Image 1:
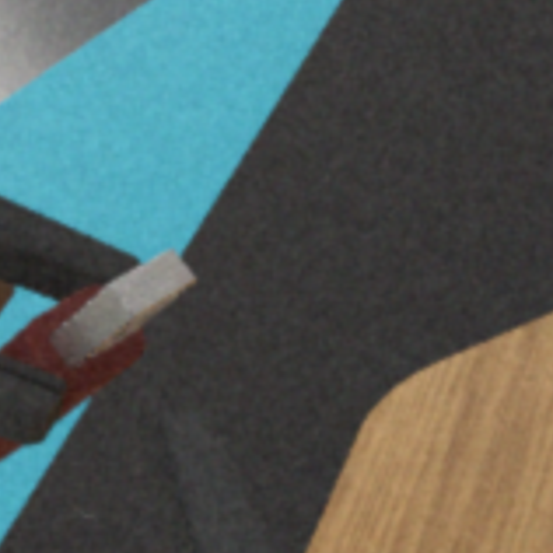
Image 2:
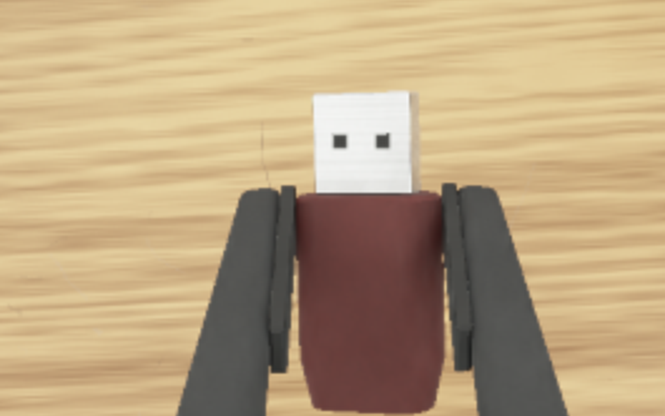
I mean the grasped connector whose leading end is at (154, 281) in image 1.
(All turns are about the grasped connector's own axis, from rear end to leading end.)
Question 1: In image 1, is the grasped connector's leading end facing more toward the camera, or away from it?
Toward
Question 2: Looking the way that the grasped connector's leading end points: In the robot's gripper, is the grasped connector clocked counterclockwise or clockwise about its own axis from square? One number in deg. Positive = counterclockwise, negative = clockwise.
18
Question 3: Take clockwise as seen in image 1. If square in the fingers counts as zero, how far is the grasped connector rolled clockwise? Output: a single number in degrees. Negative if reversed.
18
